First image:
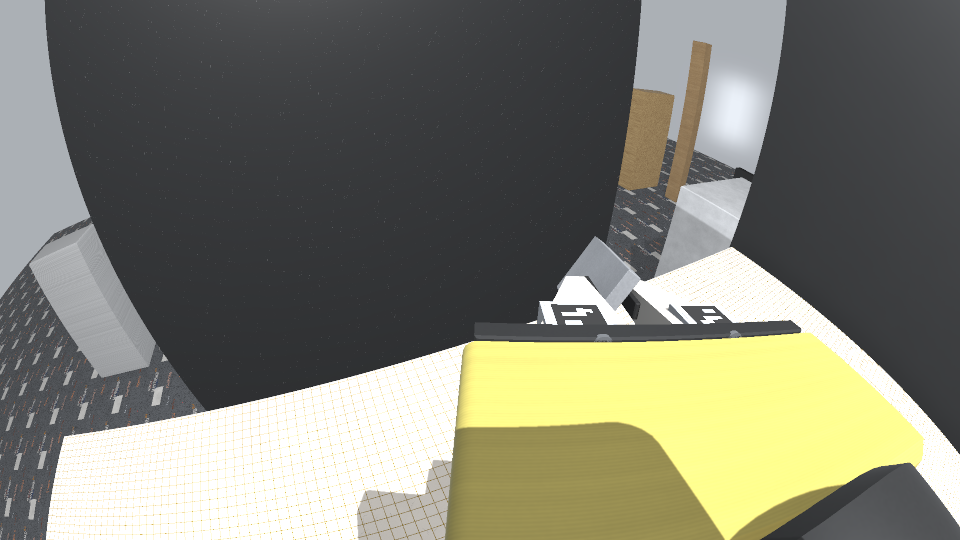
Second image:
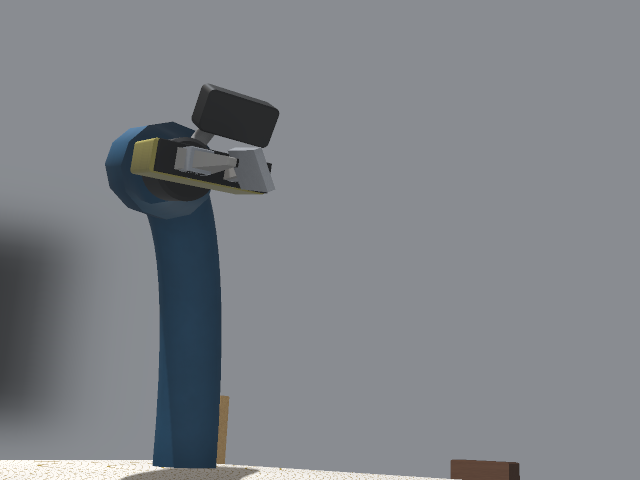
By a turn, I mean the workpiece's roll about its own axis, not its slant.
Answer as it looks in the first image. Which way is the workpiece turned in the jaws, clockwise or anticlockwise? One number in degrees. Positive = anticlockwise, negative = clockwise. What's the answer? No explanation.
-32
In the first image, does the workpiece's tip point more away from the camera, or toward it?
away
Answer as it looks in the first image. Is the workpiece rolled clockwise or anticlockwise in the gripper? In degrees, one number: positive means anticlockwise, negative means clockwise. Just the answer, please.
-32
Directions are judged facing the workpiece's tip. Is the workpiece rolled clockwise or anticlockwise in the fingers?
anticlockwise
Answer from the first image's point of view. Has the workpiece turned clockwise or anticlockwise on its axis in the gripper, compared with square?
clockwise
